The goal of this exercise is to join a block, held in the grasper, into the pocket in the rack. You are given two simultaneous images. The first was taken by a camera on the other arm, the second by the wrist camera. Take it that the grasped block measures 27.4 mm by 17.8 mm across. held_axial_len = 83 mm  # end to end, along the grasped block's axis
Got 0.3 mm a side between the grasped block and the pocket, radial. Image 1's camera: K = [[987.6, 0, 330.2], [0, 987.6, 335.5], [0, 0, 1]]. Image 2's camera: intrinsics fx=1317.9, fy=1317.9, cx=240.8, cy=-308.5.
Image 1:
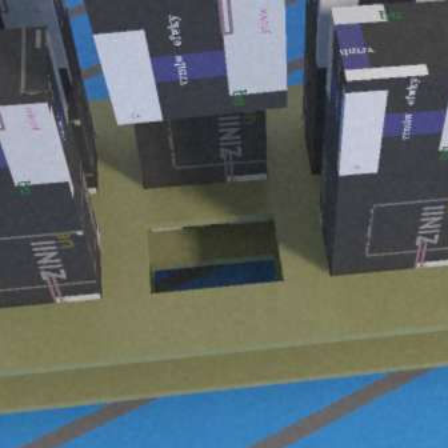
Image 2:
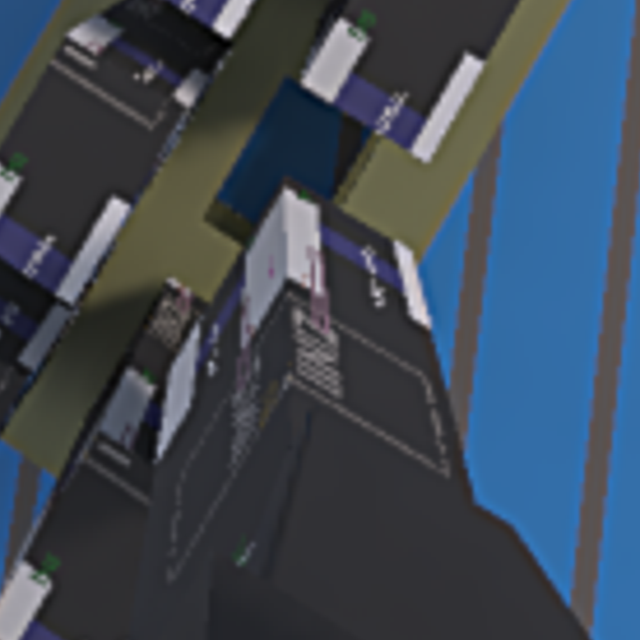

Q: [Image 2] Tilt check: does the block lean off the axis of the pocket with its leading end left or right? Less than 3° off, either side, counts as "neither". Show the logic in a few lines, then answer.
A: Leading end at (290, 309)
20 mm back along its center line: (293, 393)
If it were straight, that would be at (279, 375)
The difference has a component of 13.7 px right
At about 9.34 px/mm, that's 13.7 / 9.34 = 1.5 mm
Its rear end leans asin(1.5 / 20) = 4° that way, so its leading end points left
Final answer: Left

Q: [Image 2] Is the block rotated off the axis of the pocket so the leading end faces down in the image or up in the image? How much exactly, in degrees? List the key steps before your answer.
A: Leading end at (290, 309)
20 mm back along its center line: (293, 393)
If it were straight, that would be at (279, 375)
The difference has a component of 17.2 px down in the image
At about 9.83 px/mm, that's 17.2 / 9.83 = 1.7 mm
Its rear end leans asin(1.7 / 20) = 5° that way, so its leading end points up in the image
Final answer: Up, 5°

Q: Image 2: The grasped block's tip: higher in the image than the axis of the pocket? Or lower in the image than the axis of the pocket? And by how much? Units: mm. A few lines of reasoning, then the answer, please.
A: Leading end at (290, 309), pocket at (291, 179)
Gap along the axis ≈ 54.7 mm
Pushed straight in, it lands at (311, 191)
Its miss has a component of 11.2 px down in the image
Scale that way ≈ 6.34 px/mm
Offset = 11.2 / 6.34 = 1.8 mm
Final answer: Lower, 1.8 mm

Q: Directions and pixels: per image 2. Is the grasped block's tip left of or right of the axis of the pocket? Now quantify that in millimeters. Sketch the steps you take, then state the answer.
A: Leading end at (290, 309), pocket at (291, 179)
Gap along the axis ≈ 54.7 mm
Pushed straight in, it lands at (311, 191)
Its miss has a component of 20.2 px right
Scale that way ≈ 6.12 px/mm
Offset = 20.2 / 6.12 = 3.3 mm
Final answer: Right, 3.3 mm

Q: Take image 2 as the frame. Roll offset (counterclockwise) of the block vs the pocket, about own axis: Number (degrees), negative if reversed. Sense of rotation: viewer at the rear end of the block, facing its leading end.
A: 0
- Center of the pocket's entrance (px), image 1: (213, 252)
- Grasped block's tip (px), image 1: (198, 73)
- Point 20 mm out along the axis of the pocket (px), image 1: (208, 191)
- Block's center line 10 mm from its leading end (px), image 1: (192, 30)
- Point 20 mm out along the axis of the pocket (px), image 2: (282, 214)
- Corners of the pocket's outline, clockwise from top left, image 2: (286, 74), (383, 135), (295, 286), (199, 223)
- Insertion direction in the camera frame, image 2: [0.10, 0.11, 0.99]
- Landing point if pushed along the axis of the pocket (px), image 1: (216, 266)
